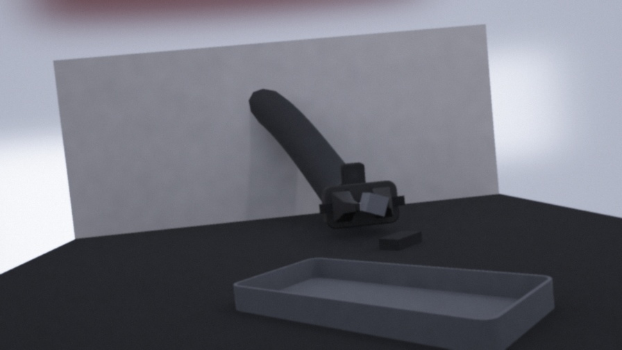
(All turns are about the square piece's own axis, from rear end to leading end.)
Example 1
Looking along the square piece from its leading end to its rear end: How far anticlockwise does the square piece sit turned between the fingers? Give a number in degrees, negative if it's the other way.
-20
